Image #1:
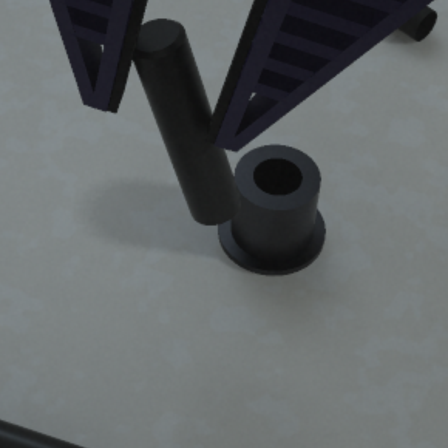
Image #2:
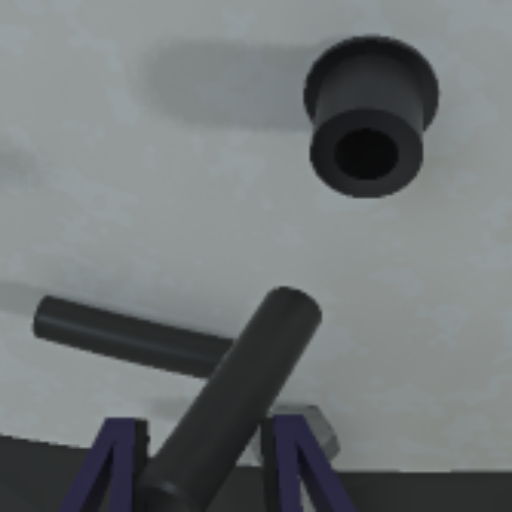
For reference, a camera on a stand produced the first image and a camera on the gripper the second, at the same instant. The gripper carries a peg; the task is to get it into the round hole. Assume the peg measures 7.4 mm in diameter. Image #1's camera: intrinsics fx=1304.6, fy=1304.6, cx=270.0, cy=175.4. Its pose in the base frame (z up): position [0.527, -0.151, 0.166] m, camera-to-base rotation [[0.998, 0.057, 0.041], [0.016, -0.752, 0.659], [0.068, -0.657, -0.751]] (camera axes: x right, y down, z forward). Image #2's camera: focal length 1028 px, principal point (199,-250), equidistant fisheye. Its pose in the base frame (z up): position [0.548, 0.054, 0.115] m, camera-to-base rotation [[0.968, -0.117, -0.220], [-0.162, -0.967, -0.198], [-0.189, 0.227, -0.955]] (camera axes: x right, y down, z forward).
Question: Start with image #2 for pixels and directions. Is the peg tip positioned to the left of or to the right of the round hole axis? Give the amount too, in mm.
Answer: Left, 5.9 mm

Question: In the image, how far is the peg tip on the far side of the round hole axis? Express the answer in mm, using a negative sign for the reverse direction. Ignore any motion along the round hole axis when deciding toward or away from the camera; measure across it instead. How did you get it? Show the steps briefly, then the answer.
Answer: Image #2: tip at (295,306), round hole at (366,154)
Image #1: tip at (216,208), round hole at (277,176)
Let g be the gap along the axis, d the offset away from image #2's camera, and s the offset to the right in image #2
s ≈ -5.9 mm
In image #2 it looks 19.3 mm out along the axis: 0.58 g + 0.81 d + 0.03 s = 19.3
In image #1 it looks -5.4 mm out along the axis: 0.66 g - 0.74 d - 0.1 s = -5.4
Solving: g = 9.9 mm, d = 16.9 mm
=> 16.9

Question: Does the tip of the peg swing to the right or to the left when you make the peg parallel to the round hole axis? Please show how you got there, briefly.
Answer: Tip at (295,306)
30 mm back along its center line: (177,486)
If it were straight, that would be at (257,504)
The difference has a component of 83.1 px to the left
At about 10.27 px/mm, that's 83.1 / 10.27 = 8.1 mm
Its tail end leans asin(8.1 / 30) = 16° that way, so its tip points to the right
=> Left

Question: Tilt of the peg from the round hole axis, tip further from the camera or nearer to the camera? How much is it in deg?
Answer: Nearer, 1 deg
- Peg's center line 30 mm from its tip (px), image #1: (161,51)
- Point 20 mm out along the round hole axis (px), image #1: (287,85)
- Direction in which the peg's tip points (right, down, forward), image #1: [0.20, 0.67, 0.71]
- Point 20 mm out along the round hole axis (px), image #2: (355,265)
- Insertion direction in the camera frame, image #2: [0.19, -0.23, 0.96]
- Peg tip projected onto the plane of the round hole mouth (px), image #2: (304,253)
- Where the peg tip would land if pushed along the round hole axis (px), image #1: (214,251)

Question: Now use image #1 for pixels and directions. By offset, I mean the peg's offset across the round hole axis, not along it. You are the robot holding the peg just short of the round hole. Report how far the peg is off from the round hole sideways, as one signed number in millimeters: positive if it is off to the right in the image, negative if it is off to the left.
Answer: -8.6 mm
